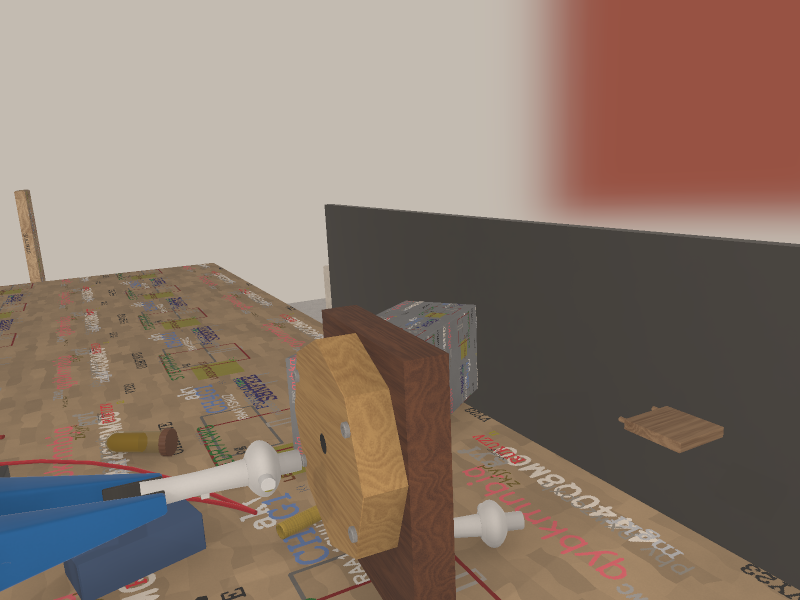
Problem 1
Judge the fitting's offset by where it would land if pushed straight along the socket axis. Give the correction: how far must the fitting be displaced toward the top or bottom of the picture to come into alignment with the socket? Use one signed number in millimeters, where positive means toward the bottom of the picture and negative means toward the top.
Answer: -4.8 mm
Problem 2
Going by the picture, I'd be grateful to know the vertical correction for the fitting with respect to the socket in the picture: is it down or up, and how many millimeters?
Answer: Up, 4.8 mm
